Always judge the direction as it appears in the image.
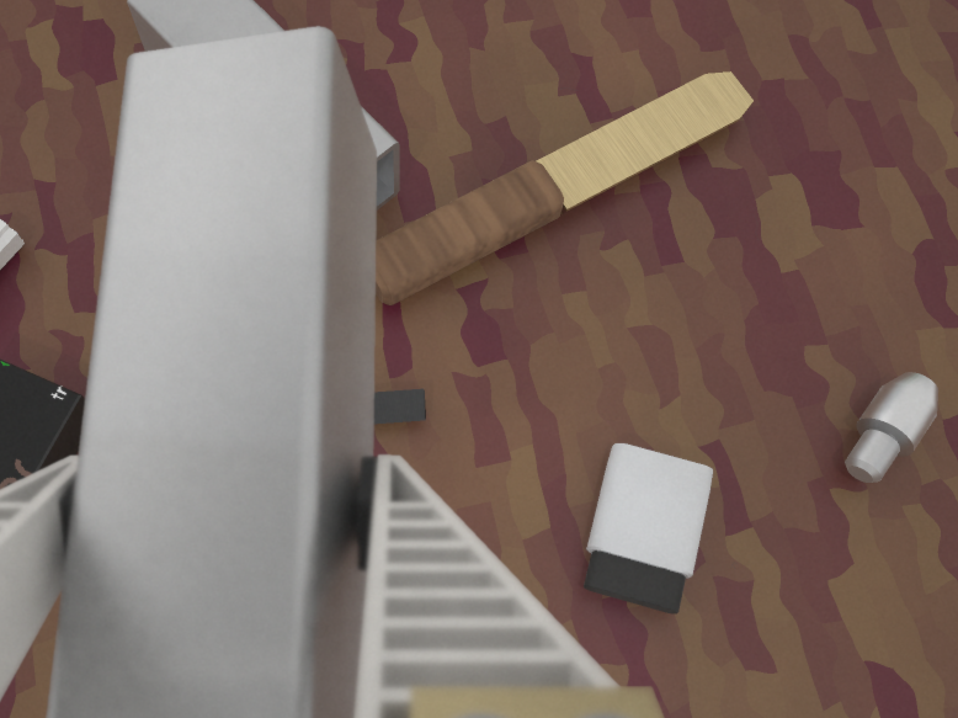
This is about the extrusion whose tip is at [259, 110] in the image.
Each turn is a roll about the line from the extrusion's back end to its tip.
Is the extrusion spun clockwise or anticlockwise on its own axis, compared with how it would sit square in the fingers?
Anticlockwise
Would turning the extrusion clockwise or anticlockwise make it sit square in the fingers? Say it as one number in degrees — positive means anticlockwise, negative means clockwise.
-11
